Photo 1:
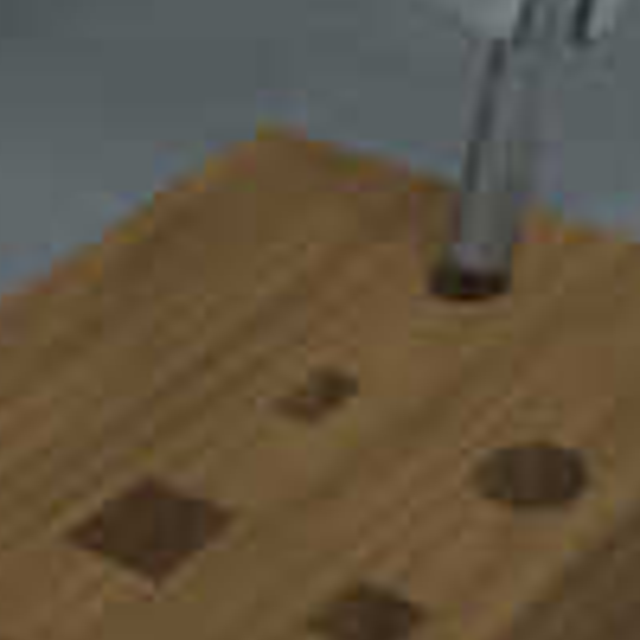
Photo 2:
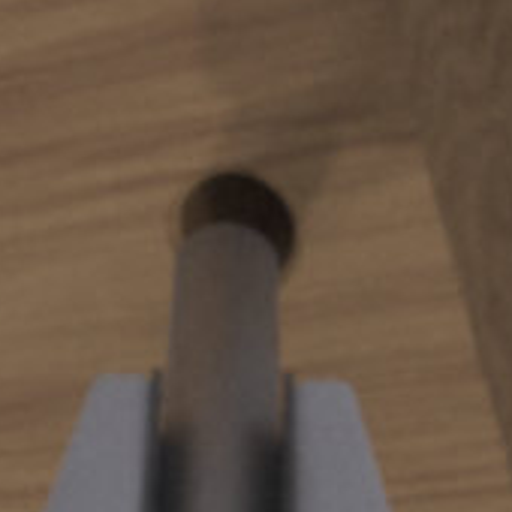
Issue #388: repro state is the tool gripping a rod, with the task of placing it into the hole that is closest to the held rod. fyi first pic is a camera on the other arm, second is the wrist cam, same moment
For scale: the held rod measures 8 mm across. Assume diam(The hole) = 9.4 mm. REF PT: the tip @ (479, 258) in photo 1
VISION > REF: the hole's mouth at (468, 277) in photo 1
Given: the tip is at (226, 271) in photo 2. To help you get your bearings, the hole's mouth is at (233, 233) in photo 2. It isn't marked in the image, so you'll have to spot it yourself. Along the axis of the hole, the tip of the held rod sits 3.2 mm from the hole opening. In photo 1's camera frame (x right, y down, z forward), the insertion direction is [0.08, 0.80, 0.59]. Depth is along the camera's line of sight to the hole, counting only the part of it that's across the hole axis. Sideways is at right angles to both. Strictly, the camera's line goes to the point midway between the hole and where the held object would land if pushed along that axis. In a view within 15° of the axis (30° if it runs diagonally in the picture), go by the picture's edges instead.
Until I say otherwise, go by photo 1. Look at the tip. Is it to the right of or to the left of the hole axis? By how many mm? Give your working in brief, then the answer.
Tip at (479, 258), hole at (468, 277)
Gap along the axis ≈ 3.2 mm
Pushed straight in, it lands at (480, 281)
Its miss has a component of 12.2 px to the right
Scale that way ≈ 8.75 px/mm
Offset = 12.2 / 8.75 = 1.4 mm
=> right, 1.4 mm
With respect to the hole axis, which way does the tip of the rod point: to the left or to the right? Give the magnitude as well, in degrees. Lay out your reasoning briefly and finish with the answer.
Tip at (479, 258)
20 mm back along its center line: (519, 93)
If it were straight, that would be at (472, 102)
The difference has a component of 48.1 px to the right
At about 9.12 px/mm, that's 48.1 / 9.12 = 5.3 mm
Its tail end leans asin(5.3 / 20) = 15° that way, so its tip points to the left
=> left, 15°
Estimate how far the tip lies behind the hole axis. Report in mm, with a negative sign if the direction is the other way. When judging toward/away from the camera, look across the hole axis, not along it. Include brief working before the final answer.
Photo 1: tip at (479, 258), hole at (468, 277)
Photo 2: tip at (226, 271), hole at (233, 233)
Let g be the gap along the axis, d the offset away from photo 1's camera, and s the offset to the right in photo 1
s ≈ 1.4 mm
In photo 1 it looks 2.1 mm out along the axis: 0.85 g + 0.53 d = 2.1
In photo 2 it looks 2.6 mm out along the axis: 0.5 g - 0.86 d + 0.01 s = 2.6
Solving: g = 3.2 mm, d = -1.2 mm
=> -1.2
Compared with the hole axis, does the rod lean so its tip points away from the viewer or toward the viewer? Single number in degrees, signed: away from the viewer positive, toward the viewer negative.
-10
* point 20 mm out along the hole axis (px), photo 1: (460, 123)
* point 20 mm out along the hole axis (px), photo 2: (143, 344)
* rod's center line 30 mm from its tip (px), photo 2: (220, 474)
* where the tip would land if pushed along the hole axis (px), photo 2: (239, 254)
